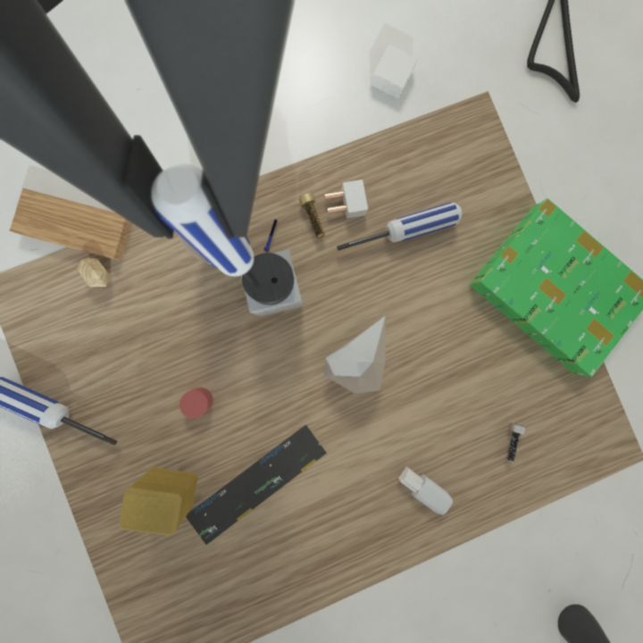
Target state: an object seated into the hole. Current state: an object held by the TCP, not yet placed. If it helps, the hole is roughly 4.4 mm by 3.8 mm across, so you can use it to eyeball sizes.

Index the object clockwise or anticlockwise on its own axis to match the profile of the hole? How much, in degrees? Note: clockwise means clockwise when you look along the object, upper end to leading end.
Hard to tell from this view: somewhere between 7° clockwise and 30° anticlockwise. A closer look or another angle would help.
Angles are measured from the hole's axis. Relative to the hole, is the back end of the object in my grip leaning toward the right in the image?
No
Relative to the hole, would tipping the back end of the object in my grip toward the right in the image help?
Yes
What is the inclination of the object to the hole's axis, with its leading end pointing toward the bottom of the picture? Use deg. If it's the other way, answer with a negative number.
6
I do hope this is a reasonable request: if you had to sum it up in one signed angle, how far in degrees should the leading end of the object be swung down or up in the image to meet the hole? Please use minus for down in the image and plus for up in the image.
+6°
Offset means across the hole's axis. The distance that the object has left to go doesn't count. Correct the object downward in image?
No
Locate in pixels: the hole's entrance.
[274, 280]
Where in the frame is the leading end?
[256, 284]
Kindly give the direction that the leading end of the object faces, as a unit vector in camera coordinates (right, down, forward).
[0.00, 0.14, 0.99]
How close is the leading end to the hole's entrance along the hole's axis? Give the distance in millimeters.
Unclear from nearly end-on: about 1 to 22 mm. A side view would help.
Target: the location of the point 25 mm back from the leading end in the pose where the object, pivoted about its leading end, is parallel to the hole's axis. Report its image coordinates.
[248, 277]
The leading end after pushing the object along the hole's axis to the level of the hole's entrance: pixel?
[257, 286]
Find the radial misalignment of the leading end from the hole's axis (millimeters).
11
